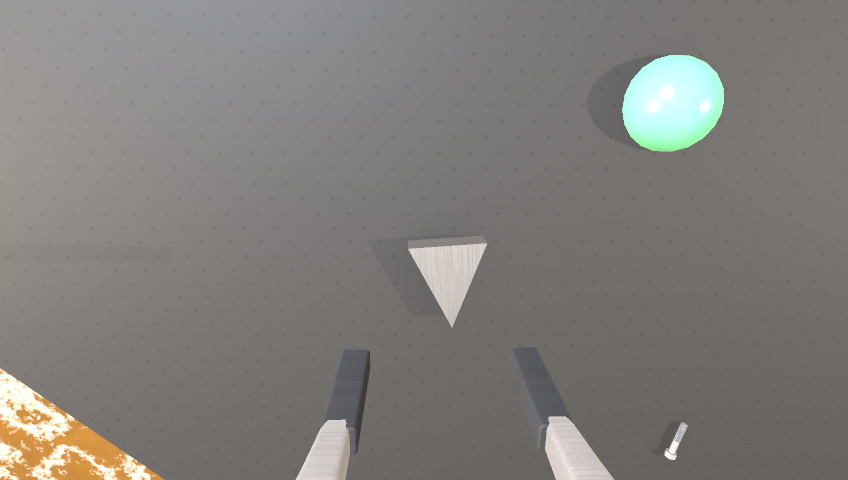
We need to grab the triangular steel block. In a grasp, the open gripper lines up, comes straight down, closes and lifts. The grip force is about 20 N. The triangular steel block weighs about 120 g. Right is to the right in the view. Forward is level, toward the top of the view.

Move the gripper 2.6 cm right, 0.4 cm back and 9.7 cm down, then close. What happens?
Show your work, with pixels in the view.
Open fingertips: (432, 271) and (519, 270)
Their height above the table: 0.9 cm
Way in: a finger hits the triangular steel block at (430, 268).
Answer: A finger hits the triangular steel block on the way in.

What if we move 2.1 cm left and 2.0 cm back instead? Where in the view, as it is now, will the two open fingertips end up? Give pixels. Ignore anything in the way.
(312, 410) and (446, 408)

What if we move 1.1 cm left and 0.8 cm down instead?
(341, 347) and (473, 346)

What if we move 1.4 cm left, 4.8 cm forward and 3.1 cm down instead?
(334, 205) and (461, 204)

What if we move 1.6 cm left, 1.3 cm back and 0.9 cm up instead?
(322, 409) and (465, 407)
